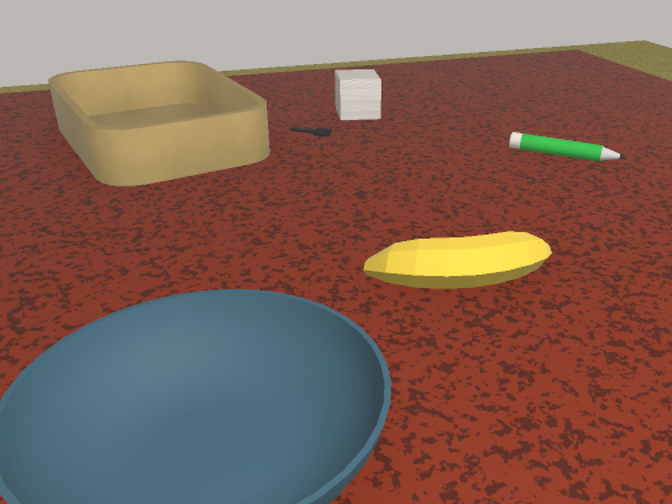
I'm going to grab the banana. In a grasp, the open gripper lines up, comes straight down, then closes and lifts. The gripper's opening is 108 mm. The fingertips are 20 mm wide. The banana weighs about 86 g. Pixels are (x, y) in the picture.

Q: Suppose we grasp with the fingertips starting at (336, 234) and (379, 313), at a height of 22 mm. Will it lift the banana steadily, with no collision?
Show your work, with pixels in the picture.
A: Way in: clear.
Between the pads: nothing. They close 15 mm to the side of it.
Answer: No.
